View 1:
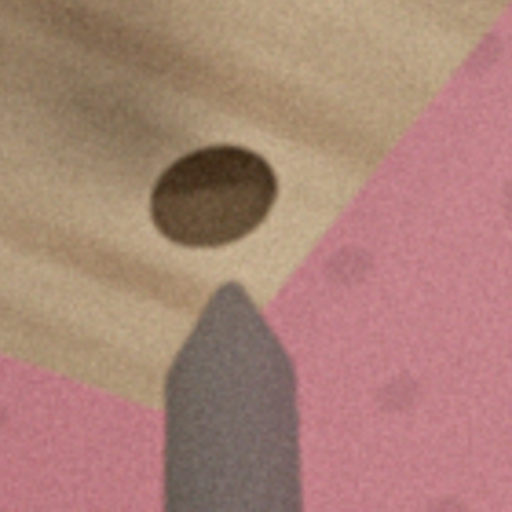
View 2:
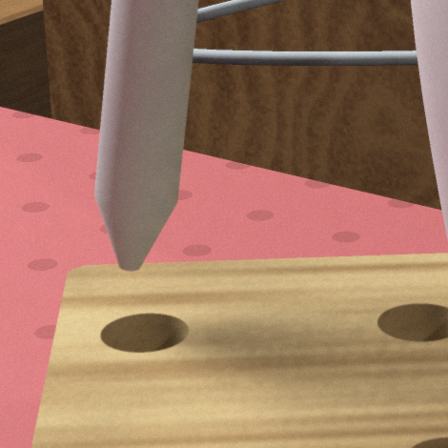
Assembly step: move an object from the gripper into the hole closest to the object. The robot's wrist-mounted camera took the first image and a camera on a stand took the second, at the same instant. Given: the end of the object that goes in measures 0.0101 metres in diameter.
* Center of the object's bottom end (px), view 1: (230,292)
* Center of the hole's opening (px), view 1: (214,197)
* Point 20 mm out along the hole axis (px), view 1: (257,385)
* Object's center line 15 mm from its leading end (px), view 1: (232,445)
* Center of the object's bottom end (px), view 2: (129,267)
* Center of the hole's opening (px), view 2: (144,332)
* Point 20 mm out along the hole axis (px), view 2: (135,182)
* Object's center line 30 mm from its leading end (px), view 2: (152,29)
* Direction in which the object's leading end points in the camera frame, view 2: [-0.14, 0.95, 0.30]
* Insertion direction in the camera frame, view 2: [0.00, 0.92, 0.39]
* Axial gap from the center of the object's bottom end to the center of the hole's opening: 8 mm
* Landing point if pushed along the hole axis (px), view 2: (133,325)
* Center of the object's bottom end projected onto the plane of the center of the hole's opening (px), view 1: (214,222)
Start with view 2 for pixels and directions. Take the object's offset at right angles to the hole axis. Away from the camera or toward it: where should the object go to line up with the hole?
Toward it
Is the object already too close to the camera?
No
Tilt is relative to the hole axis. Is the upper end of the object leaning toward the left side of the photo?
No
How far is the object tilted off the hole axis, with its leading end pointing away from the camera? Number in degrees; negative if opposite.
-4
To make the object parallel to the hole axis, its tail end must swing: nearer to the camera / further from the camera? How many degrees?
Nearer, 4°
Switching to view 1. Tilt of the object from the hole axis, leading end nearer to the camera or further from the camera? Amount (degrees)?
Further, 3°
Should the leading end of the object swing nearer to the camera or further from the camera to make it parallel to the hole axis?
Nearer
